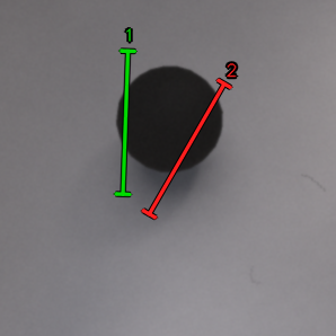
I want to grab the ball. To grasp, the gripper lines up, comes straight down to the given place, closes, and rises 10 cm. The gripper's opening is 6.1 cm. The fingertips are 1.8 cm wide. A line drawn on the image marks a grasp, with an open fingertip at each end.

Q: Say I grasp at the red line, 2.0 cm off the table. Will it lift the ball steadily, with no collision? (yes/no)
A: yes
